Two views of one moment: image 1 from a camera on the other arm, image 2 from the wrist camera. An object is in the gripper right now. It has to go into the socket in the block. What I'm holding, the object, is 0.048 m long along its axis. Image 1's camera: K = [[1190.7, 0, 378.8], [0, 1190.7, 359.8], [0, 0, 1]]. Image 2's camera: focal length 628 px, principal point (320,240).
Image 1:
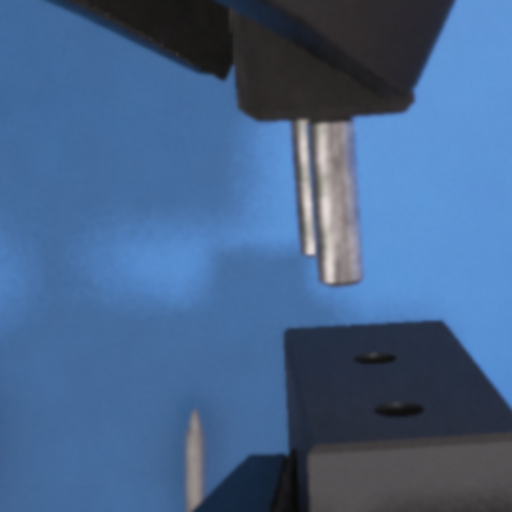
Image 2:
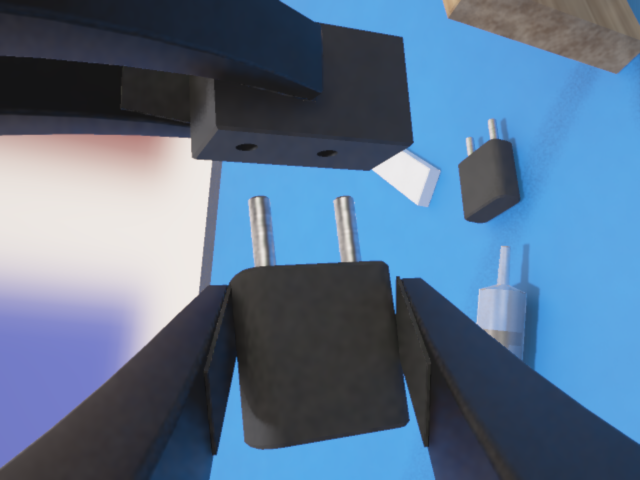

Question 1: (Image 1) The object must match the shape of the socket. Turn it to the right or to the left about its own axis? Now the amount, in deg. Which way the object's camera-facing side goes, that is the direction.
Left, 2°
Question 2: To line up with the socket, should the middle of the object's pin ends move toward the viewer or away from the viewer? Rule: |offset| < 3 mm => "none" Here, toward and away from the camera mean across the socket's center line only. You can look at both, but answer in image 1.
none
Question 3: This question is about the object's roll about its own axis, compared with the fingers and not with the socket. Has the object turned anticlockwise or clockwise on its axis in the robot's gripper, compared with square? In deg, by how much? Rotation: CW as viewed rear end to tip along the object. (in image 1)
Clockwise, 23°
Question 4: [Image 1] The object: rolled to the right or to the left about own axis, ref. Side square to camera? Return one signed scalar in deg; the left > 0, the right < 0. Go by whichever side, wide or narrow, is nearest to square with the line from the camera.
-6
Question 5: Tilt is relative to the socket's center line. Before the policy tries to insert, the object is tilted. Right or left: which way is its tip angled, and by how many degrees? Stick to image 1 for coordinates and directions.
Right, 2 degrees
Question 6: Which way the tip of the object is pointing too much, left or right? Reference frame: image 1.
It points too much to the right.
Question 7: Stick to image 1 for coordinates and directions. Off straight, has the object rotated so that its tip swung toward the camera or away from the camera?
Toward the camera
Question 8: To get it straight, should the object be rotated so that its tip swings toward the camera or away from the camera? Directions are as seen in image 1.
Away from the camera
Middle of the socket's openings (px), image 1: (386,382)
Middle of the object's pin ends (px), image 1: (329,268)
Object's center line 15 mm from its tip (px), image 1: (319,115)
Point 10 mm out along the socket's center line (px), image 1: (383,286)
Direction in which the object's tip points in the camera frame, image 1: [0.06, 0.97, 0.23]
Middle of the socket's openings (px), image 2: (288,150)
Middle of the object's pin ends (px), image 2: (302,197)
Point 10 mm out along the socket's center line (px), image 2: (291,194)
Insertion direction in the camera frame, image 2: [-0.07, -0.98, 0.18]
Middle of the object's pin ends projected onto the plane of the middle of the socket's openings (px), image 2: (298,142)
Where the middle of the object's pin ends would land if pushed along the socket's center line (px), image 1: (333,384)
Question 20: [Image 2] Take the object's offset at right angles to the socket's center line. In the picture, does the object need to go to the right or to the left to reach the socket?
It needs to go to the left.
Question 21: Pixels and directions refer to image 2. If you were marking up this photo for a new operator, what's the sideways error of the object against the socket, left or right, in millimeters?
Right, 2.4 mm
